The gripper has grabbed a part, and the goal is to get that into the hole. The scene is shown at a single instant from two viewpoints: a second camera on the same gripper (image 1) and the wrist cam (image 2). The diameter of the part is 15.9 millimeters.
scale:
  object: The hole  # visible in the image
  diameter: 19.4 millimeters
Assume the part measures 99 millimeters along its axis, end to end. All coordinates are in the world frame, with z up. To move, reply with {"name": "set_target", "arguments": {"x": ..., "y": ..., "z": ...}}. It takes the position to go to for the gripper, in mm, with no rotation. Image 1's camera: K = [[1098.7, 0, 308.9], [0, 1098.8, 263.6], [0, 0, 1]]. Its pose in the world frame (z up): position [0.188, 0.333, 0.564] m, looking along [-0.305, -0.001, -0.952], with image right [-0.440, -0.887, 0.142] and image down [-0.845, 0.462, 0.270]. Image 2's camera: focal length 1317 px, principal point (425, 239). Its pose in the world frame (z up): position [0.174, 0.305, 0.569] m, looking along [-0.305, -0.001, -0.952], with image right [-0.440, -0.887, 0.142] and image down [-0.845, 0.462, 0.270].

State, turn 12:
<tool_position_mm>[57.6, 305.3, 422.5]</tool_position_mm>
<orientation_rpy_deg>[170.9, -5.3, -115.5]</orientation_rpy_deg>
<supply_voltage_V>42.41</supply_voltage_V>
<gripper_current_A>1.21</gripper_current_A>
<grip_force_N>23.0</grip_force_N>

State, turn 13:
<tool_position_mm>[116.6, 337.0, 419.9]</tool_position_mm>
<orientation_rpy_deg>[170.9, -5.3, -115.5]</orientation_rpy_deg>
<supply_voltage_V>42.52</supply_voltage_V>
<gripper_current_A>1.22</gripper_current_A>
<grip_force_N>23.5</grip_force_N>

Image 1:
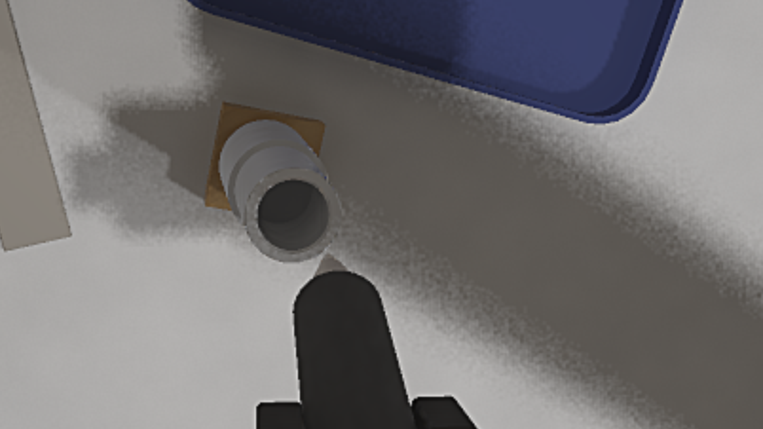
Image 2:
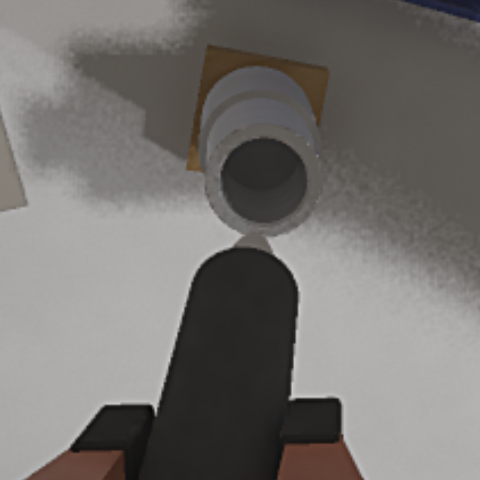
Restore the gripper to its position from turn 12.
{"name": "set_target", "arguments": {"x": 57.6, "y": 305.3, "z": 422.5}}
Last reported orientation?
[170.9, -5.3, -115.5]
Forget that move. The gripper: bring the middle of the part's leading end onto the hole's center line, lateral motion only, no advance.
{"name": "set_target", "arguments": {"x": 106.8, "y": 338.7, "z": 419.9}}
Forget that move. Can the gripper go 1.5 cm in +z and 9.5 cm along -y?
{"name": "set_target", "arguments": {"x": 116.6, "y": 242.0, "z": 434.9}}
